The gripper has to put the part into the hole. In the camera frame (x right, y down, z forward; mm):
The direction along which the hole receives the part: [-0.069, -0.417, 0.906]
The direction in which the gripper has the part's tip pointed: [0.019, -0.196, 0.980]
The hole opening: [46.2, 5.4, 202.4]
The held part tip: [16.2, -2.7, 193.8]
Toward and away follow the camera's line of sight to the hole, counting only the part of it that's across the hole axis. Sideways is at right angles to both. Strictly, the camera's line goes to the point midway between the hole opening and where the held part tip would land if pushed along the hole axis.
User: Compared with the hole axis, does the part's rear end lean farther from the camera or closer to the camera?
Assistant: closer
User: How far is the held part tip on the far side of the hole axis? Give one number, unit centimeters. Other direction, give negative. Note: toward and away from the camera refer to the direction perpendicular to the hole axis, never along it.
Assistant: -2.36
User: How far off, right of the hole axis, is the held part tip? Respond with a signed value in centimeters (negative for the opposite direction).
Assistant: -2.17
